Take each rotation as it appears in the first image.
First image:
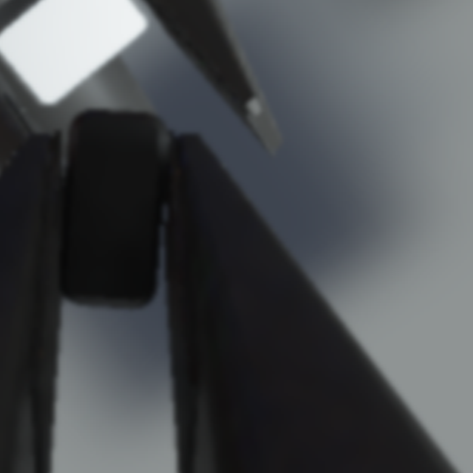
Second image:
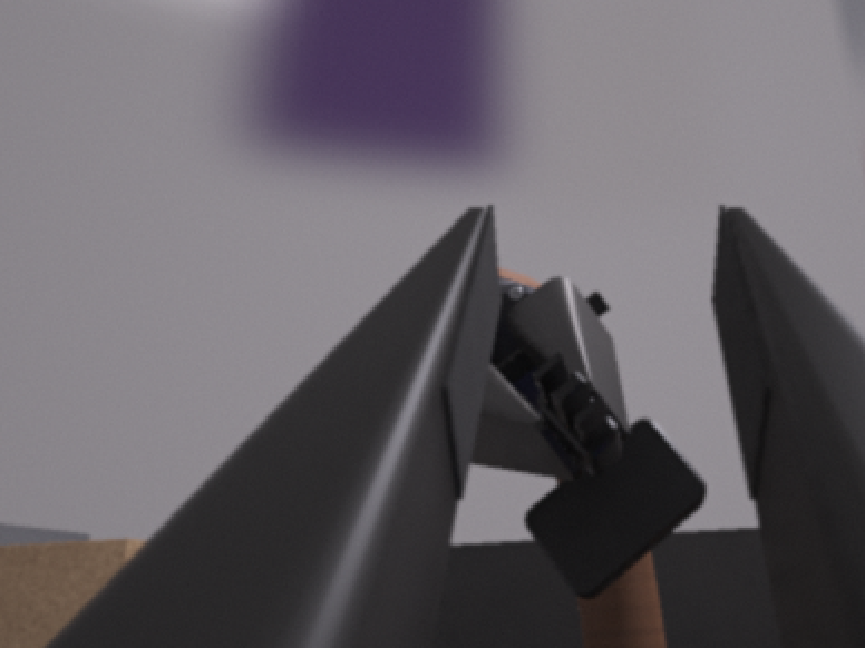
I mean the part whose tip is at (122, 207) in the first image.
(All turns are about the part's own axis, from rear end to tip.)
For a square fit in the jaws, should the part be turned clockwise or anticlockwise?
anticlockwise

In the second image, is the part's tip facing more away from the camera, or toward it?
toward
